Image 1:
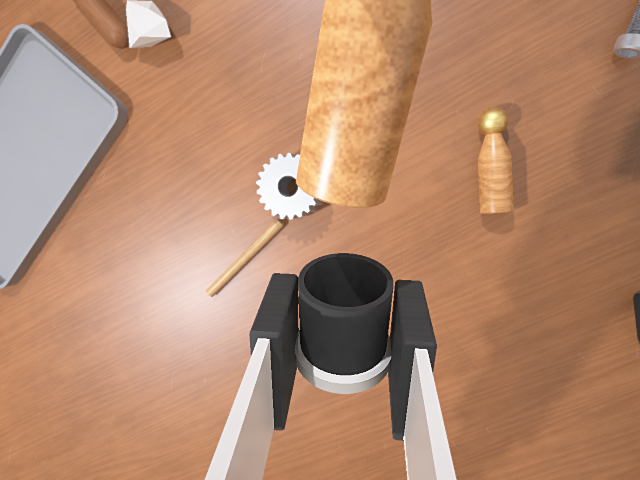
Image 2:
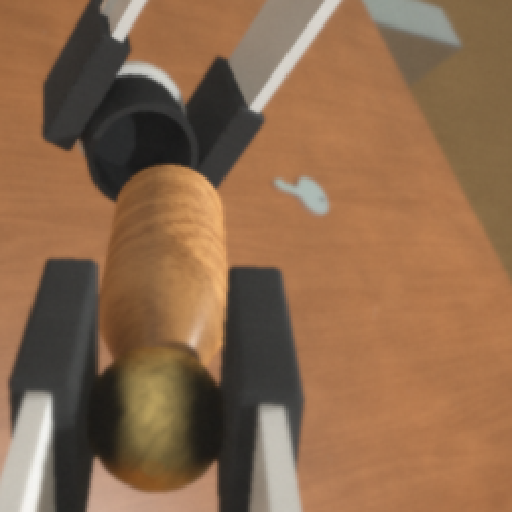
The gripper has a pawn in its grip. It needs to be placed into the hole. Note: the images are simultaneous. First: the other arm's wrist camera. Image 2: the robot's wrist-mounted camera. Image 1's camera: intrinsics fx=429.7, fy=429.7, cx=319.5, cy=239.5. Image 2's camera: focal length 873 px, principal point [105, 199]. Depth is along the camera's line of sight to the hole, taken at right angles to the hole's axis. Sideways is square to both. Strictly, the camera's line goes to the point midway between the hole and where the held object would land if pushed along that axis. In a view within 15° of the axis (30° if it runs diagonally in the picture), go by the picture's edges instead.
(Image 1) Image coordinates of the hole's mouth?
[345, 279]
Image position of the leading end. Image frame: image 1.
[340, 190]
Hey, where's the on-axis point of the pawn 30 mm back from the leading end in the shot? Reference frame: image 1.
[376, 22]
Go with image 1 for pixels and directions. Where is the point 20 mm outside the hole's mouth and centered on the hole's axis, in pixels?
[348, 198]
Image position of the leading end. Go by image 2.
[168, 213]
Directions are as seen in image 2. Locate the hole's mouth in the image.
[143, 157]
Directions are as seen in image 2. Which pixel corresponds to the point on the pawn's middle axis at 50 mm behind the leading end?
[156, 407]
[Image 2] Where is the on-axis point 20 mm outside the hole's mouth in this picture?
[161, 202]
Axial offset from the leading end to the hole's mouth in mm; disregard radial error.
21 mm
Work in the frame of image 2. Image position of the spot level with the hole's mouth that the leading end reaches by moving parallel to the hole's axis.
[148, 164]
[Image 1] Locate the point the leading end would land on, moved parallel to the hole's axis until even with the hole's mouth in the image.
[338, 277]
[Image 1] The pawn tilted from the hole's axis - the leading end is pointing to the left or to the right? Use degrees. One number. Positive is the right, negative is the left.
-10
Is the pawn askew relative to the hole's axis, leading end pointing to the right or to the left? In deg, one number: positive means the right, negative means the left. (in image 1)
-10
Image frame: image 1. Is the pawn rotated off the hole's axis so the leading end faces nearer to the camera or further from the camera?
nearer
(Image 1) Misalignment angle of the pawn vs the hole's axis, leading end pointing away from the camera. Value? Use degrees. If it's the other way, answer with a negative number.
-6
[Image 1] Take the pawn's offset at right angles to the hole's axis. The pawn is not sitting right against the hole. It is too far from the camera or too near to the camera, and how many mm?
Too far from the camera, by 1 mm.
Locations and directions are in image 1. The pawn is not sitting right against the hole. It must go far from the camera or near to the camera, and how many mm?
Near to the camera, by 1 mm.
